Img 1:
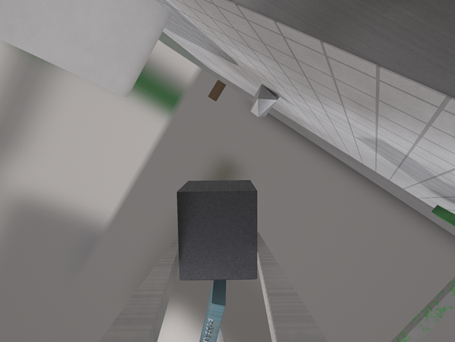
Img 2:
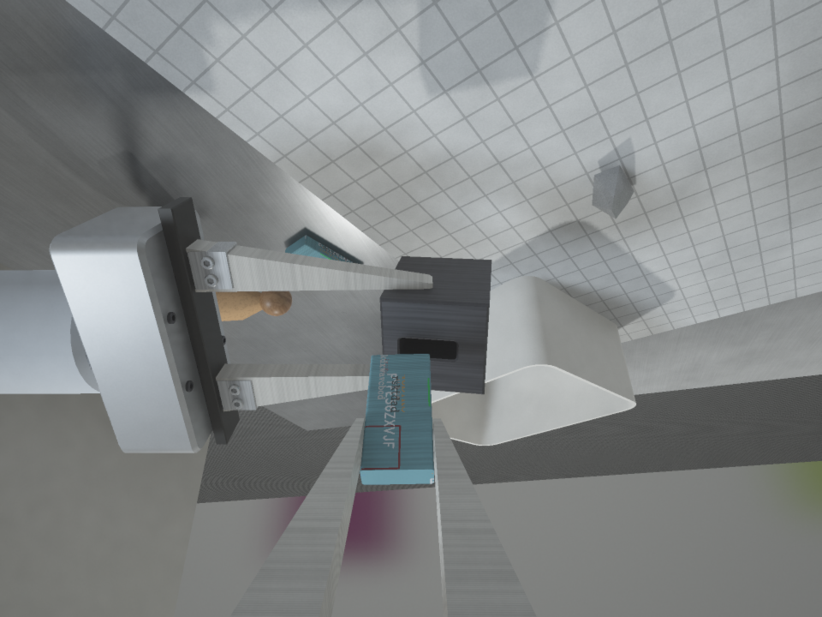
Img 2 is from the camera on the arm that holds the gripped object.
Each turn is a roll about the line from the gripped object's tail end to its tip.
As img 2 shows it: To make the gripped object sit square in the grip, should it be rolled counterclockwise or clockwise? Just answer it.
Clockwise

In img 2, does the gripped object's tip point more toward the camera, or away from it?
Away

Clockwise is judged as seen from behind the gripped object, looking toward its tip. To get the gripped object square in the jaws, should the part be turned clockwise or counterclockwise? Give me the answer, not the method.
Clockwise

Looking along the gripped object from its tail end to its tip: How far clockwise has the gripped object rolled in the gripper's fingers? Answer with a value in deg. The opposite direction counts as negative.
-2
